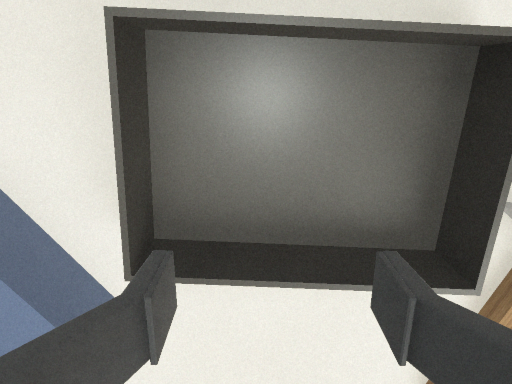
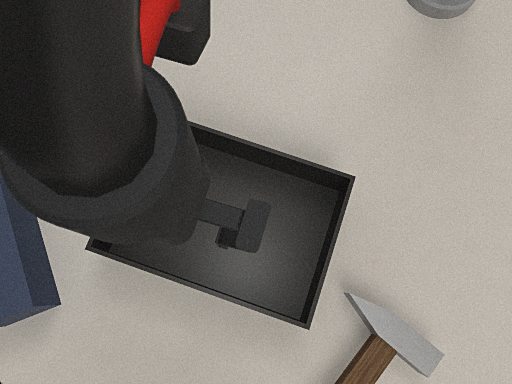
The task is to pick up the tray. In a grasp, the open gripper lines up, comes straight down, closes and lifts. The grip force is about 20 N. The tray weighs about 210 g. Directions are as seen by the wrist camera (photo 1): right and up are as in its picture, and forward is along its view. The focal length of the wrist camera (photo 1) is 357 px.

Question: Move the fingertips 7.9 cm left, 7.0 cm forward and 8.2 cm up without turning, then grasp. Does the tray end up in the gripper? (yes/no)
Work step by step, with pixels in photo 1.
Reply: Open fingertips: (64, 103) and (193, 103)
Their height above the table: 2.9 cm
Way in: clear.
The fingers overlap it by 2.4 cm from their tips.
Width at the pads: 0.4 cm
Once gripped, the pads press on it head-on.
Weight: about 210 g
Center of mass: (306, 155), 10.7 cm horizontally from the middle of where it's gripped
The pads can hold that.
Answer: yes

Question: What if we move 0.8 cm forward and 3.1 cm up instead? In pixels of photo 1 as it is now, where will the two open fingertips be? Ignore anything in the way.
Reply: (180, 195) and (366, 196)

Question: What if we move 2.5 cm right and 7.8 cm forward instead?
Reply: (247, 246) and (371, 247)

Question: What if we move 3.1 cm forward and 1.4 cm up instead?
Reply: (190, 232) and (351, 232)
